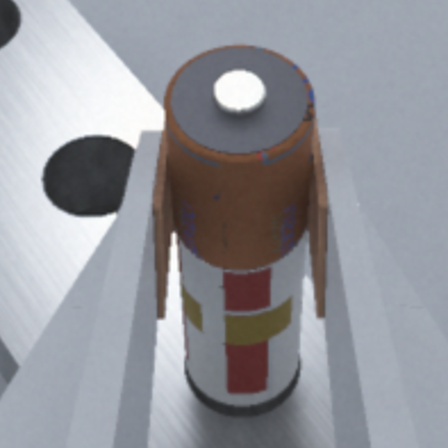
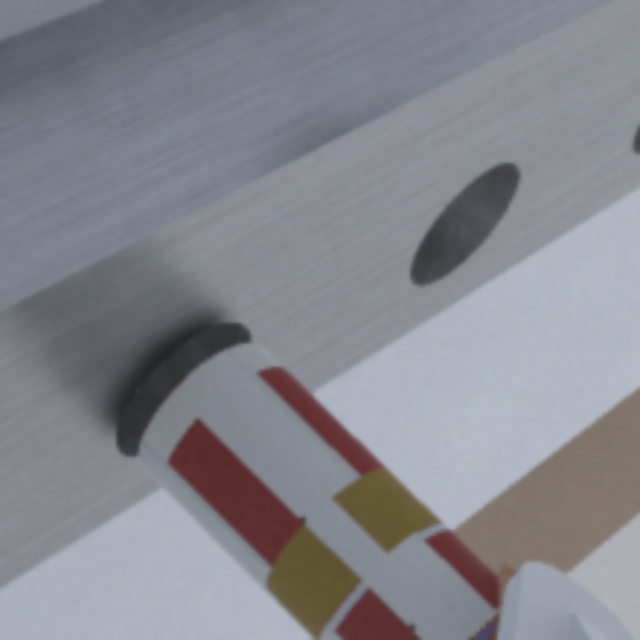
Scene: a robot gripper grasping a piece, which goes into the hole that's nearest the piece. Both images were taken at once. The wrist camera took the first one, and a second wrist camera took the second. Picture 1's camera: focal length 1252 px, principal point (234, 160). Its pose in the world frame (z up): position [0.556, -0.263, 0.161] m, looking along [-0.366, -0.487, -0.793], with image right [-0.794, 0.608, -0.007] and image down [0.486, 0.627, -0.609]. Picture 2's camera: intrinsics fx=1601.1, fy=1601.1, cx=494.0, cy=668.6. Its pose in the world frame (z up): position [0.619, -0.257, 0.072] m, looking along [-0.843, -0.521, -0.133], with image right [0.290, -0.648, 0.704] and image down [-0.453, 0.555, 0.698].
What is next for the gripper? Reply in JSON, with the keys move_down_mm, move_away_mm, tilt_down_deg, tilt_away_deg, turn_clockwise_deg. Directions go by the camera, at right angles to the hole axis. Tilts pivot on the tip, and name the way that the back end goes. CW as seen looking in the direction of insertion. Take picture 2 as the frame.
{"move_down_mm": 0.1, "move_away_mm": -0.2, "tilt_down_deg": 0, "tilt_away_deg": 0, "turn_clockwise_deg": 0}
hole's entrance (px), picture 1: (242, 363)
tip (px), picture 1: (242, 355)
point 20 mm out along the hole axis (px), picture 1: (242, 278)
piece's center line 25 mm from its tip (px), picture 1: (240, 245)
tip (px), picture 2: (201, 405)
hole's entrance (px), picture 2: (185, 391)
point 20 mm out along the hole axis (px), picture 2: (350, 555)
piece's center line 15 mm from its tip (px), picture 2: (324, 528)
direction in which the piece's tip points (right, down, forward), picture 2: [-0.70, -0.70, 0.14]
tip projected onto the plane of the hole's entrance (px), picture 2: (186, 390)
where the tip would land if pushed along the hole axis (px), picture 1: (242, 361)
